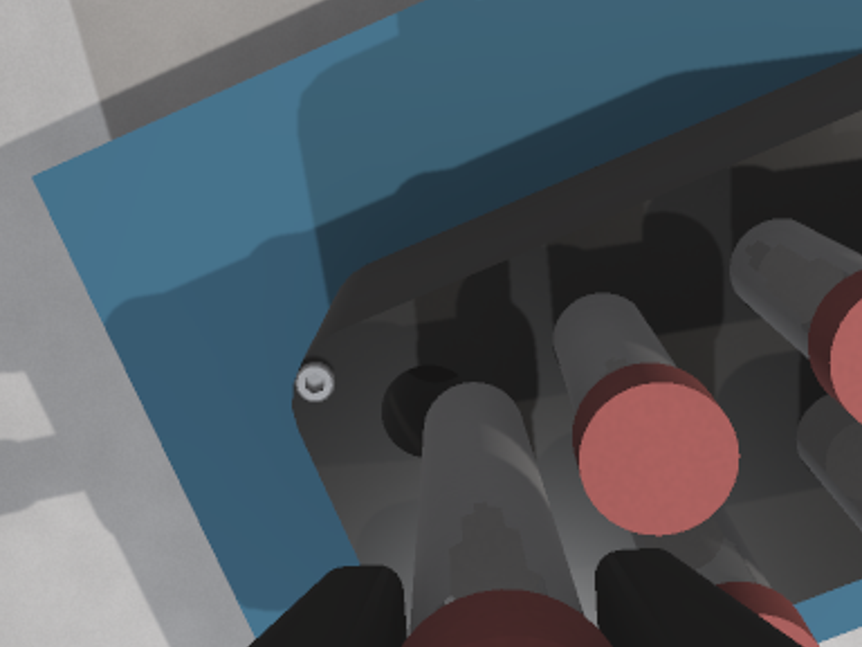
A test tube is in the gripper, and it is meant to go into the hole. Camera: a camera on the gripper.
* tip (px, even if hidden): (473, 430)
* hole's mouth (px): (429, 411)
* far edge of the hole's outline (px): (428, 458)
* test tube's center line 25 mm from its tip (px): (478, 472)
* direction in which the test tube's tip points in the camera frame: [0.02, -0.12, 0.99]
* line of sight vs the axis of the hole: 15°
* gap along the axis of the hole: 13.3 mm
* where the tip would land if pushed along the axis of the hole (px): (472, 404)
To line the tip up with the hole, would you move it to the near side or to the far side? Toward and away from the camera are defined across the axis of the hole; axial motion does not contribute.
far side
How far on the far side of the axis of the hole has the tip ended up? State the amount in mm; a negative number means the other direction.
-1.3
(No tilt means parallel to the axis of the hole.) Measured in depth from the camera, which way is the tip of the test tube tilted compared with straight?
Away from the camera
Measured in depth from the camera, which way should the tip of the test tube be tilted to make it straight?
Toward the camera
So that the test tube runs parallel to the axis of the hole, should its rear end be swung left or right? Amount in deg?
1° left
